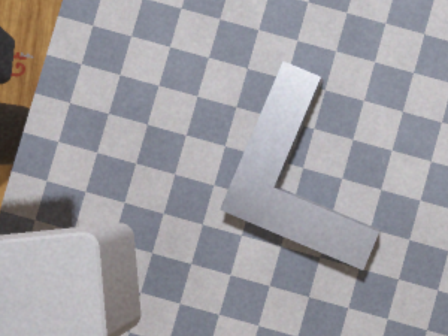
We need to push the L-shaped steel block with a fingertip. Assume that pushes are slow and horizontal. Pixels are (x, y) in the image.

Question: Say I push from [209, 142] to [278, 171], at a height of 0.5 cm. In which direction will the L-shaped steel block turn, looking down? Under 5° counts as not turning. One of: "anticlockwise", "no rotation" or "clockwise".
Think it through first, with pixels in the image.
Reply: In the image, it goes mostly right.
The center of mass is at [292, 178].
The push's line passes through the center of mass.
Pushing right, through the center of mass, slides it with almost no turn.
Answer: no rotation
